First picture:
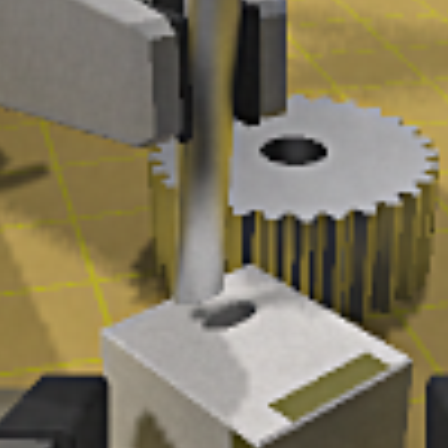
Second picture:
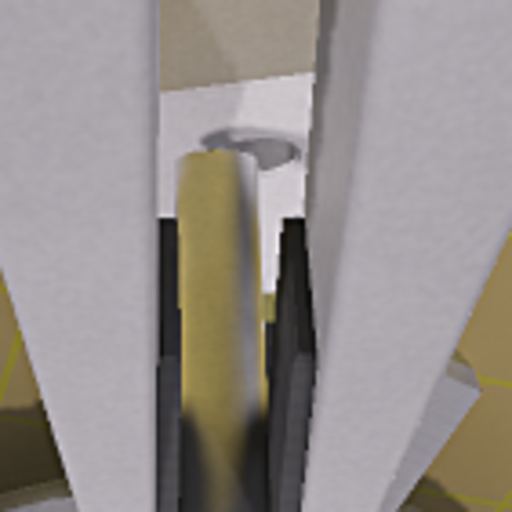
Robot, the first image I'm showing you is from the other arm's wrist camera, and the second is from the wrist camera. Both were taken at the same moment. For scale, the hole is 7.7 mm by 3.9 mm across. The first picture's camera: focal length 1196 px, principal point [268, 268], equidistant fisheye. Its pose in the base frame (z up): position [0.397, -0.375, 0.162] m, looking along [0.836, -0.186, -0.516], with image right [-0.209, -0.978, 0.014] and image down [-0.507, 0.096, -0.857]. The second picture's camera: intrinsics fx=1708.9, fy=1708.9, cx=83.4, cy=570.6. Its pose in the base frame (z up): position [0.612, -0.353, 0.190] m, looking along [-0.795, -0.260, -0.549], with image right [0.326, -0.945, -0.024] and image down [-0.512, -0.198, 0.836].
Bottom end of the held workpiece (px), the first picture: [197, 296]
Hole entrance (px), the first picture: [229, 315]
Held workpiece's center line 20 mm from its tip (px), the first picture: [204, 156]
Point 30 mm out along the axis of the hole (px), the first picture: [229, 90]
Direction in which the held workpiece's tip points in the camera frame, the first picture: [-0.07, 0.81, 0.59]
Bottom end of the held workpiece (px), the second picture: [216, 160]
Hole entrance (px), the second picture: [252, 159]
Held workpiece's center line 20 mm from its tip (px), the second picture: [220, 359]
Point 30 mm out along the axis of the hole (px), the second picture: [263, 438]
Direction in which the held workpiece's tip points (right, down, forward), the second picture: [0.02, -0.89, 0.46]
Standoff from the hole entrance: 2.5 mm
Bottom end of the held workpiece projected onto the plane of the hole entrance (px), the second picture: [215, 138]
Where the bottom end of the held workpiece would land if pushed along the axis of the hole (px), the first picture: [198, 313]

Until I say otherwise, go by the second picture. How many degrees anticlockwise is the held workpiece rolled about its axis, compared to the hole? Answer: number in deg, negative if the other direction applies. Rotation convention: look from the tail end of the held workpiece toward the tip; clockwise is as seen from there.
-9

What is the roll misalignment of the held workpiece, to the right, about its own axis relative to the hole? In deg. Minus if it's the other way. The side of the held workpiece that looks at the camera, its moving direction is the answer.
9

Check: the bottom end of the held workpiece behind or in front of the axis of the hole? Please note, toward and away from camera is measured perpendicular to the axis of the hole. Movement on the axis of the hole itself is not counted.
In front

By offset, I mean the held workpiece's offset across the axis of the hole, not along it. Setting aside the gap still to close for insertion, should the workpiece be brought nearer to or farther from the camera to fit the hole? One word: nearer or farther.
farther

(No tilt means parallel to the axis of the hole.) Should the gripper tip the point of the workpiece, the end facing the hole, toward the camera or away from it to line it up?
Away from it

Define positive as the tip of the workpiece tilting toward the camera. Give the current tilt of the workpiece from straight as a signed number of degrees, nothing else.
6

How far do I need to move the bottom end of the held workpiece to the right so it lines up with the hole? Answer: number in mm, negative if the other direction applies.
3.0

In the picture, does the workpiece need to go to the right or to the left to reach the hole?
It needs to go to the right.

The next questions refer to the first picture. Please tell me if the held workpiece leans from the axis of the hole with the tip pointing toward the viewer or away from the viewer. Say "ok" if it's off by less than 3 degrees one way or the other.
Away

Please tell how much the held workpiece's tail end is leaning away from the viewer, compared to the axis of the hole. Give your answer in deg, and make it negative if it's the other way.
-5
